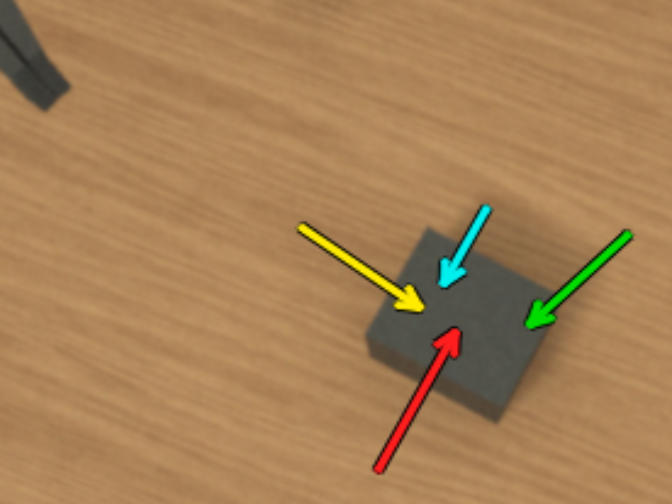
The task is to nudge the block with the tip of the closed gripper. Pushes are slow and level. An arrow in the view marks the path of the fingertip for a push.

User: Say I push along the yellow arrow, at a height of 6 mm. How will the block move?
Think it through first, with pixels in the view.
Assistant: The push goes from (301, 227) to (419, 307).
In the view, it goes mostly right.
The center of mass is at (463, 327). Projected to the push's height, it's at (462, 335).
The push's line passes through the center of mass.
Pushing right, through the center of mass, slides it with almost no turn.
Answer: It slides along with almost no turn.
